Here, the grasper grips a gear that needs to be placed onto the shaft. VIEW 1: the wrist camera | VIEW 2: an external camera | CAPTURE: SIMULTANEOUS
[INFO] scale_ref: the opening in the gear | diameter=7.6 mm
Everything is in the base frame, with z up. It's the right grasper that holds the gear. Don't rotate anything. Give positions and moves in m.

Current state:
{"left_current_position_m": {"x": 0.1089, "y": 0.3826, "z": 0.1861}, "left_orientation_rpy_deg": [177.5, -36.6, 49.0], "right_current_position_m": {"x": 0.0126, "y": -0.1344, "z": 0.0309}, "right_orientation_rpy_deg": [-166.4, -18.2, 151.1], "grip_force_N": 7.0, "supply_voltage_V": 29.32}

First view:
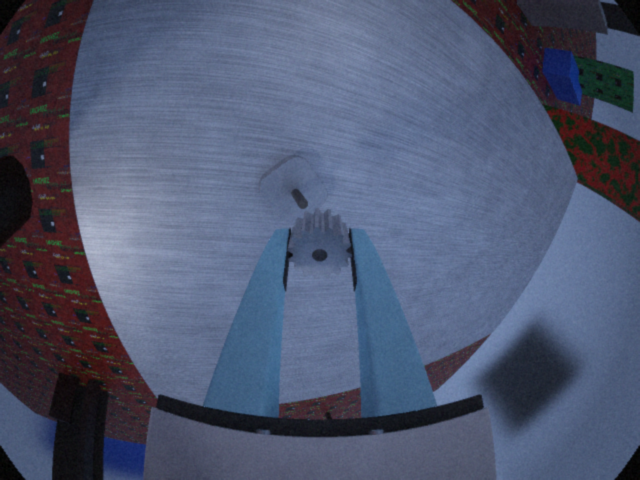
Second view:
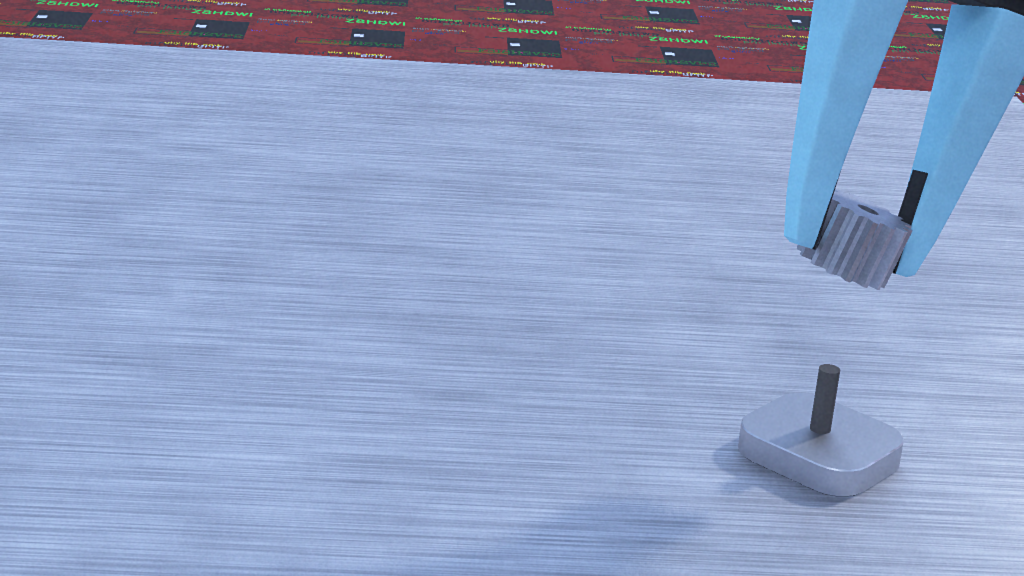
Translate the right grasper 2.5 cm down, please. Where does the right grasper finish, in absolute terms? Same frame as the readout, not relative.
{"x": 0.0126, "y": -0.1344, "z": 0.0059}
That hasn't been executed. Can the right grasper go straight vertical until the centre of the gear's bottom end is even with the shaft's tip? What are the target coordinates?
{"x": 0.0126, "y": -0.1344, "z": -0.0051}
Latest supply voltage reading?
29.32 V
